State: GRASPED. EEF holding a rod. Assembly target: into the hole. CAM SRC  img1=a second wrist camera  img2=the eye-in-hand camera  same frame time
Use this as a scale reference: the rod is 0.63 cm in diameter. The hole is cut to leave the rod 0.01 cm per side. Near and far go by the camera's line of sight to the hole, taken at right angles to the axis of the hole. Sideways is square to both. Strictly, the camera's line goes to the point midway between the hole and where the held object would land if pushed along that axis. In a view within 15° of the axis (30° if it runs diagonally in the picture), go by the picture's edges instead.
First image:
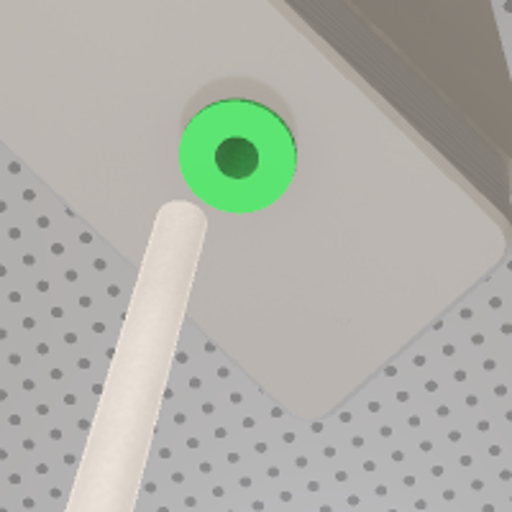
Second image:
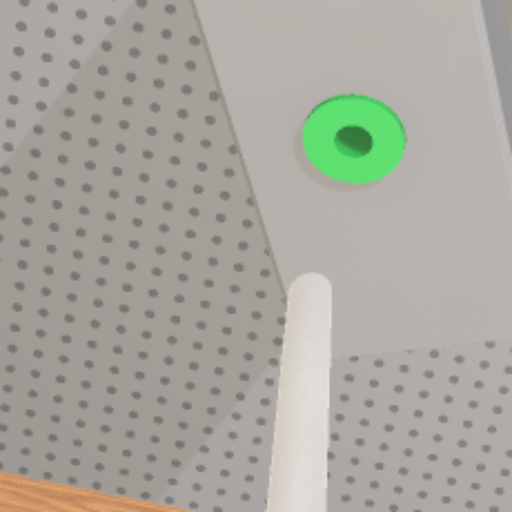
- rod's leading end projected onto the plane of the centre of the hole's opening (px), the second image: [348, 162]
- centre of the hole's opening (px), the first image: [237, 157]
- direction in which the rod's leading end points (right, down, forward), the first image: [0.08, -0.48, 0.87]
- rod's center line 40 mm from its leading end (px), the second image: [299, 463]

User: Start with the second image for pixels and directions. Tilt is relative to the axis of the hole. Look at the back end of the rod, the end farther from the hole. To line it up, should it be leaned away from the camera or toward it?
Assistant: Away

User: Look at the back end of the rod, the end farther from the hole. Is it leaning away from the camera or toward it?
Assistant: Toward it
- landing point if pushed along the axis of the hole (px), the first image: [225, 131]

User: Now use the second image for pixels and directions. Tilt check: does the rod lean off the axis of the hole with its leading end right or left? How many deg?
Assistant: left, 6.1 deg

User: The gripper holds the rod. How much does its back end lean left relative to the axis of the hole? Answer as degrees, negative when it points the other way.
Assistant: -6.1

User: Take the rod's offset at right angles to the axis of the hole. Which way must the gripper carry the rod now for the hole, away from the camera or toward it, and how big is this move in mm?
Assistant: Toward the camera, 4.4 mm.

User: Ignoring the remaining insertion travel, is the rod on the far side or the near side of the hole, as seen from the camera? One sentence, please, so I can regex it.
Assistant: It is on the far side.
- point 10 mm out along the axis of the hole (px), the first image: [225, 184]
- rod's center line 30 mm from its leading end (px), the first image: [126, 414]
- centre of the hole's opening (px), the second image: [353, 141]
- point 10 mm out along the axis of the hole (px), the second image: [342, 177]
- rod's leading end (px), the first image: [182, 220]
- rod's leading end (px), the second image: [310, 292]

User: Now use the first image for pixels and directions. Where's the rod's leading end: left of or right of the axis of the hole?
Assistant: left

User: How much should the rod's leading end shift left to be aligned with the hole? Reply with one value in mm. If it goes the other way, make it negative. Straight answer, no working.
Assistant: -3.1
